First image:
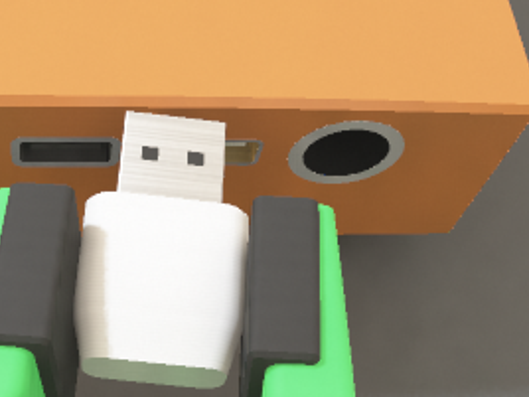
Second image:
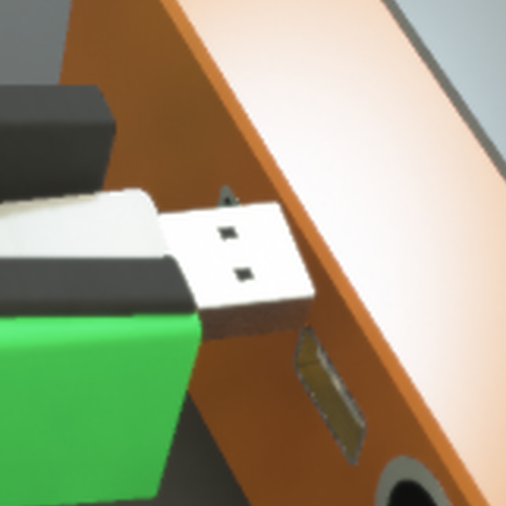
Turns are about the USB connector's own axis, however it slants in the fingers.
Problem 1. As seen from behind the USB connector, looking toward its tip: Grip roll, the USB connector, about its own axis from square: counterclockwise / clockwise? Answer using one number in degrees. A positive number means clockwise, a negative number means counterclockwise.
+6.7
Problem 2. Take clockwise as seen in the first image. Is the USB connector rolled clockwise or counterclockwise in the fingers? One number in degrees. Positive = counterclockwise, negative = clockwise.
-6.7
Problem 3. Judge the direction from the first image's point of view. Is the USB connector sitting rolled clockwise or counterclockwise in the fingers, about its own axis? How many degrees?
6.7 degrees clockwise
